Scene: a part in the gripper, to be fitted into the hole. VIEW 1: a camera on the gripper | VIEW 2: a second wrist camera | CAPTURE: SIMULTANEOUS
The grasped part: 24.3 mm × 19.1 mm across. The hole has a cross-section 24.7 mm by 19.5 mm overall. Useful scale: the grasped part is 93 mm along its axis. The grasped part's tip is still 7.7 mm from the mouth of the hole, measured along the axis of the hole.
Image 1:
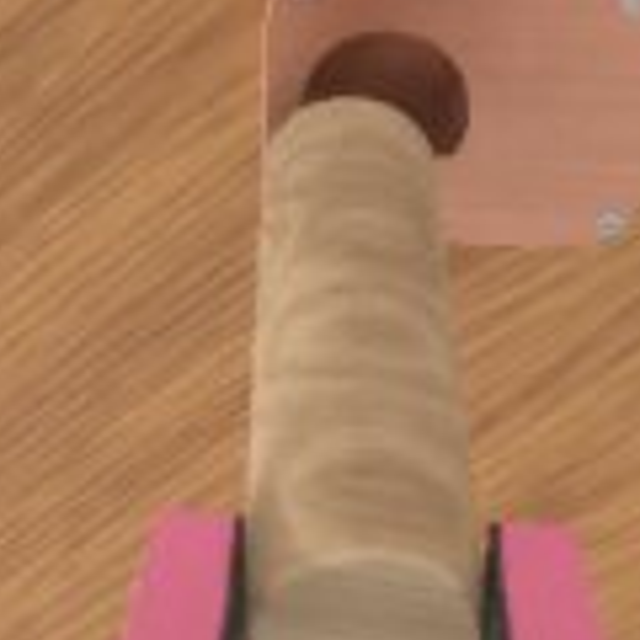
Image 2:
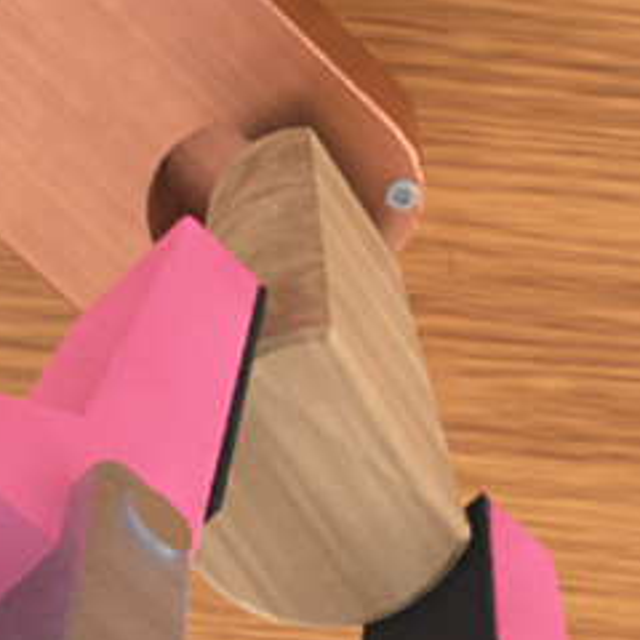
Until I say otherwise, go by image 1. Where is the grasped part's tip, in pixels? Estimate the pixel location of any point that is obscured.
[348, 170]

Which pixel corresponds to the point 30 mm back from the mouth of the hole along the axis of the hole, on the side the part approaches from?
[389, 193]

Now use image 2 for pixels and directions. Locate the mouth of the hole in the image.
[243, 213]

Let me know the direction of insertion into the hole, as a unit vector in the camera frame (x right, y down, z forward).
[-0.02, -0.32, 0.95]

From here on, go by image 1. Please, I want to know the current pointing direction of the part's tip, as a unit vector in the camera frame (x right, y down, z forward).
[0.02, -0.69, 0.72]

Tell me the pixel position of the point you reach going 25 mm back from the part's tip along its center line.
[352, 264]

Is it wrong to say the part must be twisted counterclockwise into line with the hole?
No

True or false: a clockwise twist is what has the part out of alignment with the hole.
True

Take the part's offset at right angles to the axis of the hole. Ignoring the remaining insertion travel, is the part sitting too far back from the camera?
Yes.

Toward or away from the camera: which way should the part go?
Toward the camera

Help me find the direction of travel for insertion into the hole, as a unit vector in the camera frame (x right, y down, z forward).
[0.04, -0.61, 0.79]

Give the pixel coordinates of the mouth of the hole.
[385, 110]

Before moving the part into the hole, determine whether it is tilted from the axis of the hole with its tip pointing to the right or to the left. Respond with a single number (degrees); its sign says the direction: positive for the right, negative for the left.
-1.0

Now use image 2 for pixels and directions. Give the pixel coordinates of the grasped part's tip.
[306, 224]

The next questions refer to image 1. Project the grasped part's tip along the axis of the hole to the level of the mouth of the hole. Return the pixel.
[348, 150]

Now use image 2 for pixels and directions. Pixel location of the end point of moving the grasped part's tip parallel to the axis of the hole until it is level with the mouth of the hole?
[309, 206]

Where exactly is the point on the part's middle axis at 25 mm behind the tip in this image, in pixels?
[310, 272]

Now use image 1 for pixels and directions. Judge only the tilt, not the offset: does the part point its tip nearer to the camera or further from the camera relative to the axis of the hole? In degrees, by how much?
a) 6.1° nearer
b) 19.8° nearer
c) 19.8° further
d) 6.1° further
a

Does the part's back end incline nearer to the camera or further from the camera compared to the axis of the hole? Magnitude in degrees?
6.1° further

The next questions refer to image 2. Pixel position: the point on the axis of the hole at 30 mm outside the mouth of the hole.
[224, 292]

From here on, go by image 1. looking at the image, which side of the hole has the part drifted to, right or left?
left

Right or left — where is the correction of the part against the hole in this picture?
Right

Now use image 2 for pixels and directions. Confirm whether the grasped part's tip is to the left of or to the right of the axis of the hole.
right

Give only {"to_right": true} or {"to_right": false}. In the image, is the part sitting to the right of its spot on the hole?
{"to_right": true}
